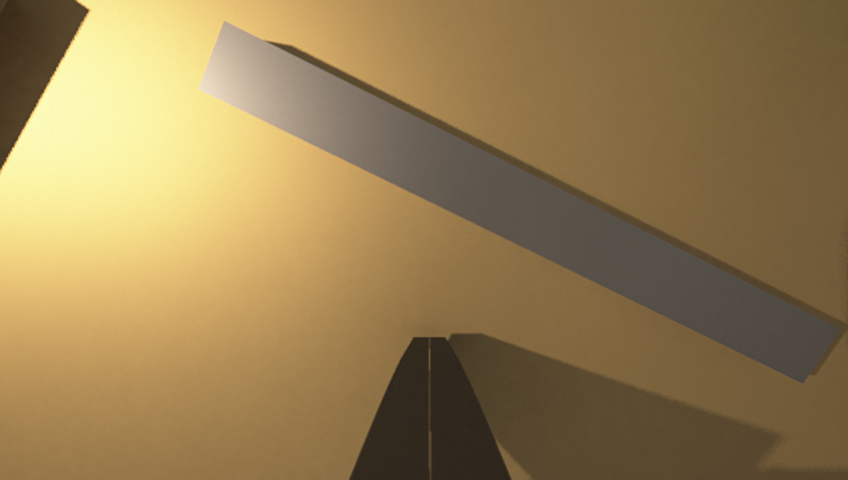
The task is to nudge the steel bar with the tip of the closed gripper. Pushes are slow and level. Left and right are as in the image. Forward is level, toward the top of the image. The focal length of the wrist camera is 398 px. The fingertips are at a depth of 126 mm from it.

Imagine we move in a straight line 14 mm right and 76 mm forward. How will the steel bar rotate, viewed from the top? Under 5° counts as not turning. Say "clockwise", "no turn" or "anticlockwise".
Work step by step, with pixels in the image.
The push goes from [429, 351] to [478, 101].
In the image, it goes mostly up.
The center of mass is at [526, 211].
The push's line passes left of the center of mass.
Pushing up, left of the center of mass, turns it clockwise.
Answer: clockwise

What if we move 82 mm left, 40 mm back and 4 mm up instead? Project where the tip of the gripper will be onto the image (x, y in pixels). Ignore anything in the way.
[176, 472]
